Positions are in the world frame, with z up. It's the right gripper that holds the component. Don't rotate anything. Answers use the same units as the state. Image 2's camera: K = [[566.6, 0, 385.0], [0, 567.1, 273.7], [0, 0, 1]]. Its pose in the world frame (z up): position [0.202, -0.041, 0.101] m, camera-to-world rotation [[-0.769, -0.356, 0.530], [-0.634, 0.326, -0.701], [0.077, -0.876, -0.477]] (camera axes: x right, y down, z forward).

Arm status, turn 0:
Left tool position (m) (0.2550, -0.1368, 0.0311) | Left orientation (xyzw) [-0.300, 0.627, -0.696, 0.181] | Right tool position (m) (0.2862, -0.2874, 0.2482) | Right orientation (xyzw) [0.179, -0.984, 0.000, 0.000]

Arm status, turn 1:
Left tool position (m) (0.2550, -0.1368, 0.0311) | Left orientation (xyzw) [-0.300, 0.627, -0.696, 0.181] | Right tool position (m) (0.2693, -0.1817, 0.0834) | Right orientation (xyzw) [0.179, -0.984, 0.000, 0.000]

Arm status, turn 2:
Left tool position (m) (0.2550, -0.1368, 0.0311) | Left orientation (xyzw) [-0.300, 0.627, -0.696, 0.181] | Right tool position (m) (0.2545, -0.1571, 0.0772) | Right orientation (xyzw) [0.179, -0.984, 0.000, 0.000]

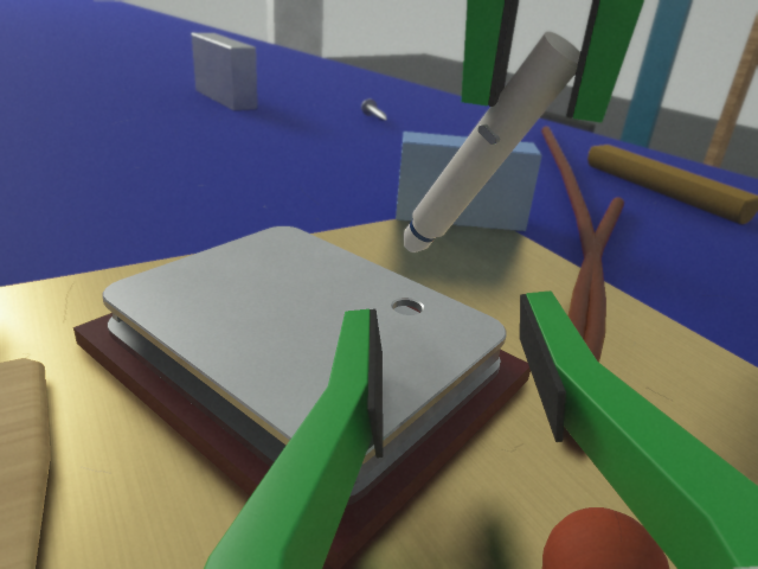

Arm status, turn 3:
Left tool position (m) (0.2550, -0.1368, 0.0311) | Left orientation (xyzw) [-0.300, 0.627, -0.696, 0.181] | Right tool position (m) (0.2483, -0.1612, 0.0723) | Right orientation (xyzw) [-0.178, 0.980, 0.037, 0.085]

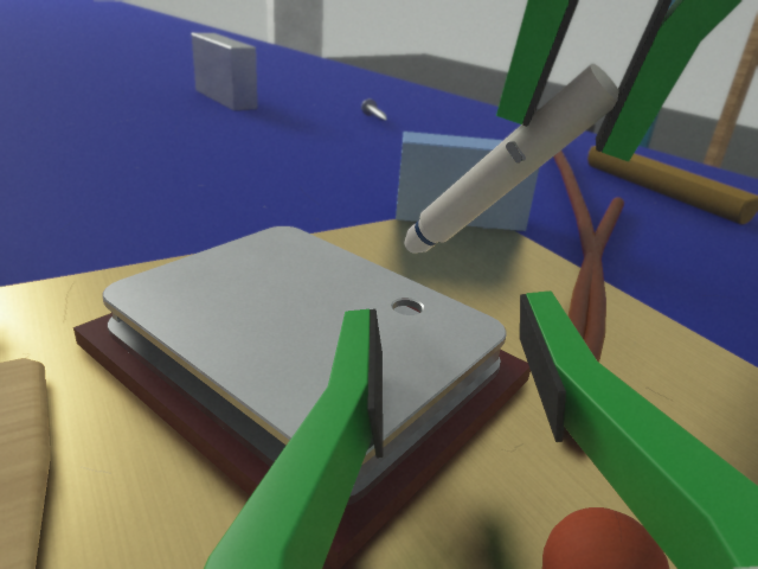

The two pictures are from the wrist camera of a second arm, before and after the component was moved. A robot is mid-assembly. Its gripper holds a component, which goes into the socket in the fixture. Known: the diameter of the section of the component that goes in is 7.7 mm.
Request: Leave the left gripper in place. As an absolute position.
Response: (0.2550, -0.1368, 0.0311)
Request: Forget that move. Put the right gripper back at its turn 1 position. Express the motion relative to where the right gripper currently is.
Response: (0.0210, -0.0205, 0.0111)
